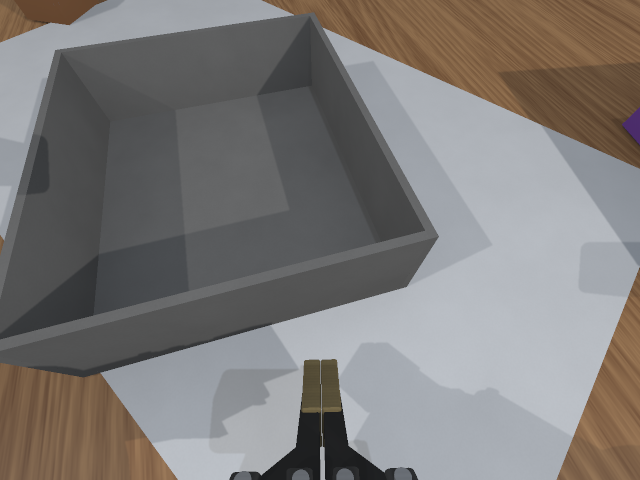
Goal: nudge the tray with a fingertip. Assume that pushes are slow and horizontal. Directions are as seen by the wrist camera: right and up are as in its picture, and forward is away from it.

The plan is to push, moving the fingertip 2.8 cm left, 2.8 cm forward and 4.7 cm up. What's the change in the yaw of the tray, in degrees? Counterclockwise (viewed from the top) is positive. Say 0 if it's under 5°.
0

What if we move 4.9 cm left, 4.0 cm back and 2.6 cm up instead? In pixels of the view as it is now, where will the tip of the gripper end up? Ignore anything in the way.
[144, 347]
